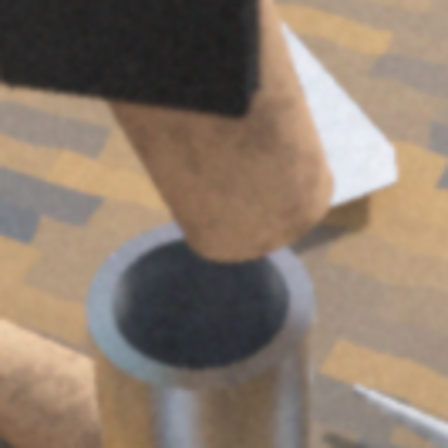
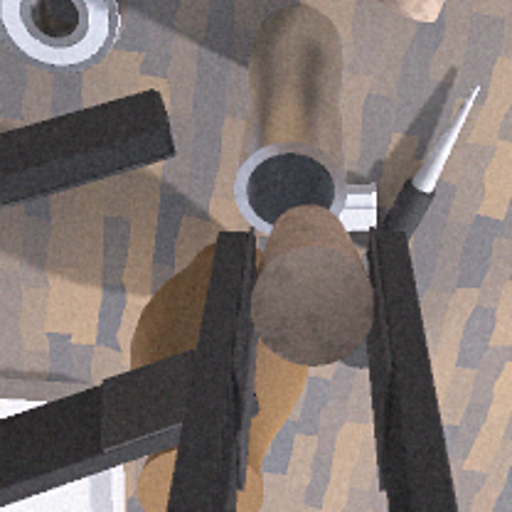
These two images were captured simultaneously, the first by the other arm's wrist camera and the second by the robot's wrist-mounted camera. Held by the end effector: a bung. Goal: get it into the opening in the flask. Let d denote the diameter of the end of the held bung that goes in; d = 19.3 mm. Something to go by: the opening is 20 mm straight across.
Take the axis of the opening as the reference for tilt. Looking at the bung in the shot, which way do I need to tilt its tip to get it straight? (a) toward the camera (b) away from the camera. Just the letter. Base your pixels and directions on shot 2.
a

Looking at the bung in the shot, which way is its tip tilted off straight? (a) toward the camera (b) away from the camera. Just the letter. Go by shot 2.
b

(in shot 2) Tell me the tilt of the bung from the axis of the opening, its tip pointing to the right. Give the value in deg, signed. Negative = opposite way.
-1

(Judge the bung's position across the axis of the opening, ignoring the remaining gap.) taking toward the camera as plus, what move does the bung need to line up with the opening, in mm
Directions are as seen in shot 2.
+5.7 mm

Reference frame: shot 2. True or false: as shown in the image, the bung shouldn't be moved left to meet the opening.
False
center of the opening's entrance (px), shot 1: (200, 300)
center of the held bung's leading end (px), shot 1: (258, 204)
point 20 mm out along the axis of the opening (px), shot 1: (194, 168)
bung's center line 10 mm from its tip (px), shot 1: (226, 134)
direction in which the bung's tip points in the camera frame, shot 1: [0.33, 0.77, 0.54]
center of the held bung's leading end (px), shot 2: (308, 244)
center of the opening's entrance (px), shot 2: (290, 192)
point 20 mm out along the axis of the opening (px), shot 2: (288, 243)
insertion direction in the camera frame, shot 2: [0.00, -0.45, 0.89]
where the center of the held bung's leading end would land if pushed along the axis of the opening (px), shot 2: (308, 213)
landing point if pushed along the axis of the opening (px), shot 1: (259, 281)
